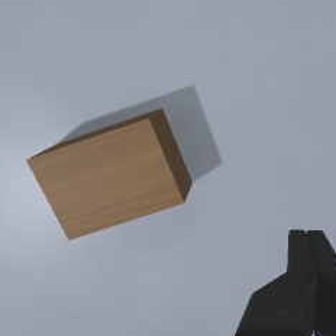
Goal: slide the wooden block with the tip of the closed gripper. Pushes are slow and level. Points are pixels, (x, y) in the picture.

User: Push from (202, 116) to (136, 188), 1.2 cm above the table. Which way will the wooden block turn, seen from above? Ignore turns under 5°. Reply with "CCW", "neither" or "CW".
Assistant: CW
